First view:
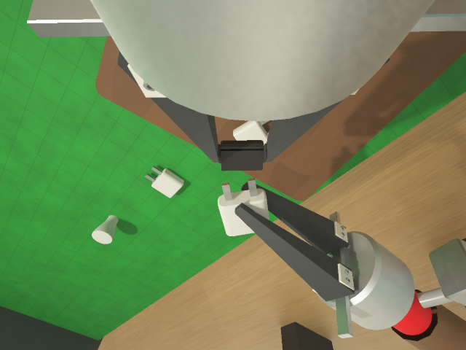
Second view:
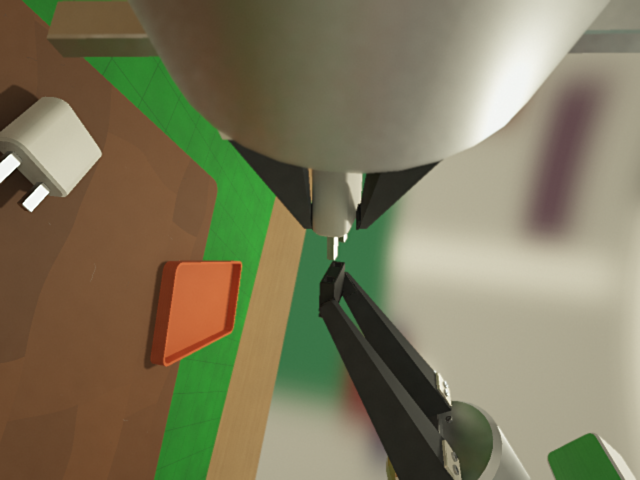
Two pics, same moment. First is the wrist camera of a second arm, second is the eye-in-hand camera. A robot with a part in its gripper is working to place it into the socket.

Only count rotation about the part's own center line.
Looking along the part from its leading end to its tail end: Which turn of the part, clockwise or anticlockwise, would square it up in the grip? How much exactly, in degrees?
clockwise, 17 deg

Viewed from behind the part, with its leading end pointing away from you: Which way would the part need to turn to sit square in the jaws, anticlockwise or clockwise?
anticlockwise
